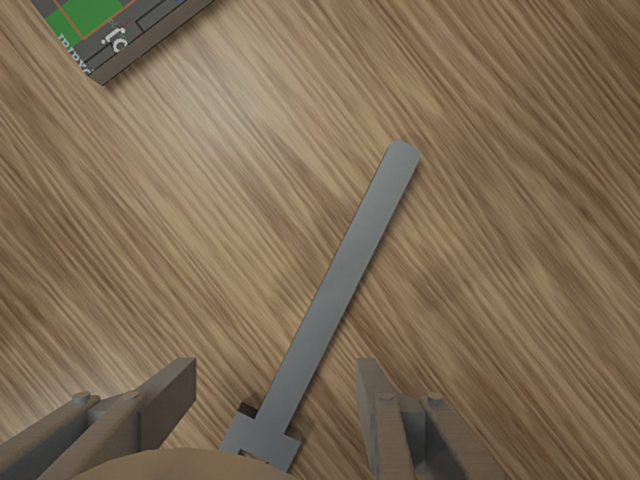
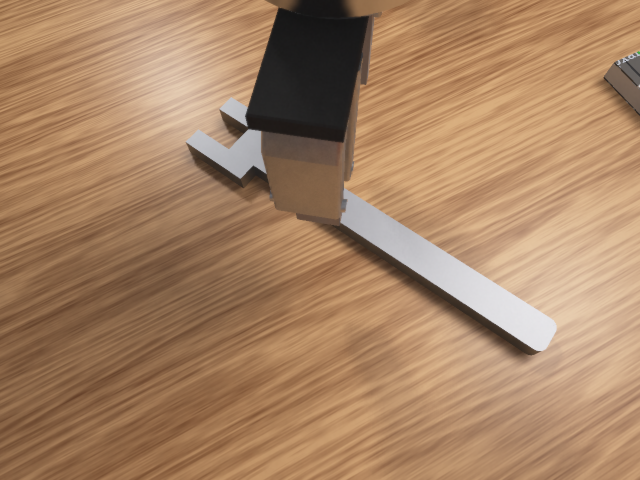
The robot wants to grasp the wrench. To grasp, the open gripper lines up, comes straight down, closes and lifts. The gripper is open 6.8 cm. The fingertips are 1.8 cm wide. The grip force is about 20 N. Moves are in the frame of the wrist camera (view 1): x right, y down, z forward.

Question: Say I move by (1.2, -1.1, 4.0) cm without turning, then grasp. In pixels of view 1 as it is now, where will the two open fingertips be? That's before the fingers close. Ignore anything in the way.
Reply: (244, 329) and (369, 329)

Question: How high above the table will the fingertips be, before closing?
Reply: 0.4 cm

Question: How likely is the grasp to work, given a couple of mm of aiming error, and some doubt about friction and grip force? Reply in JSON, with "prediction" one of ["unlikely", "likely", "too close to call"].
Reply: {"prediction": "likely"}
